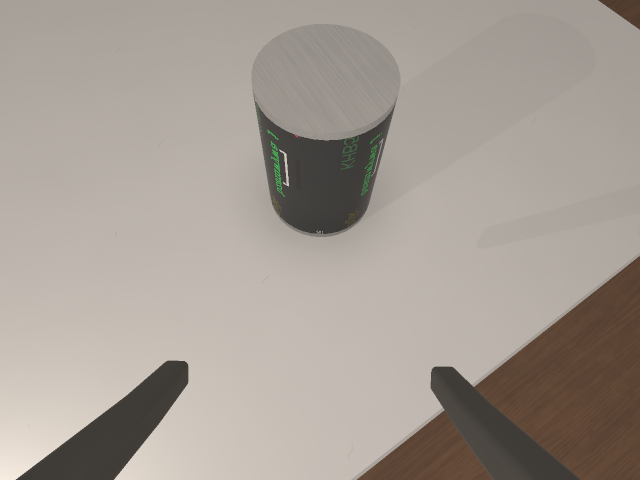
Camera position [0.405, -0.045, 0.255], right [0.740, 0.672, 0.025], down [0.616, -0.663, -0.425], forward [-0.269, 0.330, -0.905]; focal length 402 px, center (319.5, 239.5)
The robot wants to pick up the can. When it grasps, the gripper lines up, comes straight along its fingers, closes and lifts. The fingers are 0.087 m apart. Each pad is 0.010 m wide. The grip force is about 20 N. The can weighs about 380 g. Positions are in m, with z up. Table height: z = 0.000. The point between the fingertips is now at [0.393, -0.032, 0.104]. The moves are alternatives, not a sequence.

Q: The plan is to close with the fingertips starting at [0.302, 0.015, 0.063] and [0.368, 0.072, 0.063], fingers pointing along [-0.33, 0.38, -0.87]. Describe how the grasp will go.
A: The fingers miss it, and close on air.

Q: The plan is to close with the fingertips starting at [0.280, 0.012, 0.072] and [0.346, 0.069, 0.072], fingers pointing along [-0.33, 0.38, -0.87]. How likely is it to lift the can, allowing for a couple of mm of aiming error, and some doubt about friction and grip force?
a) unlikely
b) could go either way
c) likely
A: a

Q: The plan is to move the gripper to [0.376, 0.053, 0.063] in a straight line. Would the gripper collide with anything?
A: No

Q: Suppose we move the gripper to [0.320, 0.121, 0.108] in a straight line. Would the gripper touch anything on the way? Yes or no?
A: Yes

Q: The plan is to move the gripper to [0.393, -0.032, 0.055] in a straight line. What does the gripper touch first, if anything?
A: Nothing

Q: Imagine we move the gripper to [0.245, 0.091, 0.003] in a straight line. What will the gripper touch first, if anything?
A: The can
